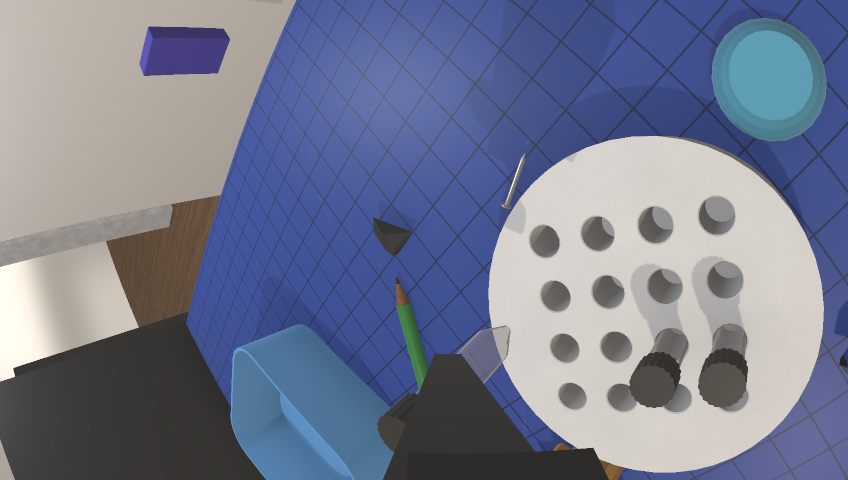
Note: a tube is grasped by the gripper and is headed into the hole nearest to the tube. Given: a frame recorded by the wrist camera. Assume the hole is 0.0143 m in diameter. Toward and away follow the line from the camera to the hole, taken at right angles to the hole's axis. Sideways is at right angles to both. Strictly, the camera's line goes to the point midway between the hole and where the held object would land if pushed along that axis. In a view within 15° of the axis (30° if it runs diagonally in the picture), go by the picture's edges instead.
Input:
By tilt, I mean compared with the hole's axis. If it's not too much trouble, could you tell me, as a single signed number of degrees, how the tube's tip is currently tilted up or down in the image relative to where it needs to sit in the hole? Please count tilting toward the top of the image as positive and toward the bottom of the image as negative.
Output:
+8°
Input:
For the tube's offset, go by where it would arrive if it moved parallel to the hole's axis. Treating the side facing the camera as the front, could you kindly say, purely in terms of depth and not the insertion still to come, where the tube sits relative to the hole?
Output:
Behind it
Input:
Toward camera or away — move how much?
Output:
1 mm toward the camera.
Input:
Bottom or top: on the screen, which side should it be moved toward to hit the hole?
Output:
bottom
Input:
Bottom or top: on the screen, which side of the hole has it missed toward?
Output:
top
